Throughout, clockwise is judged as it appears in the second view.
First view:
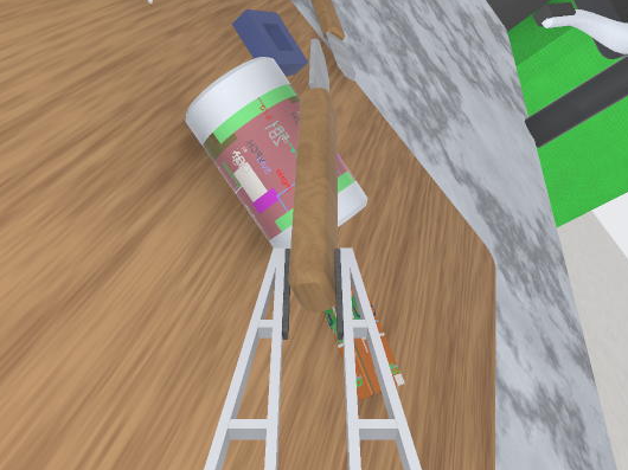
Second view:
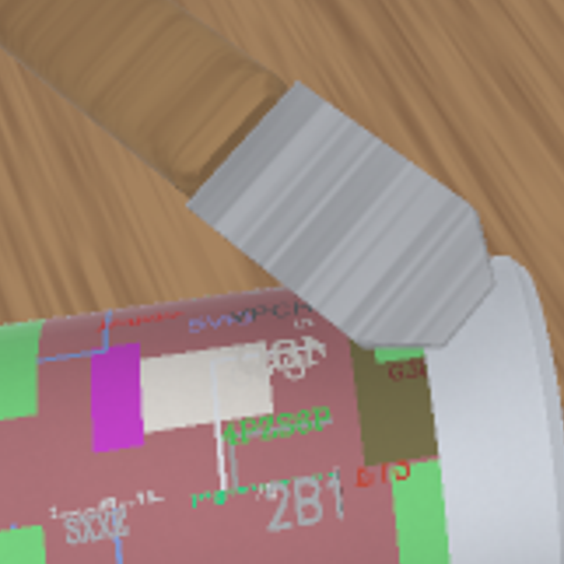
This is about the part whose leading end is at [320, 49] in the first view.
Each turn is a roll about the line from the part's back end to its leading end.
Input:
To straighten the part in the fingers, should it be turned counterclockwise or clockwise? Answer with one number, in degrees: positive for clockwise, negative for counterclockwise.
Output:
-17
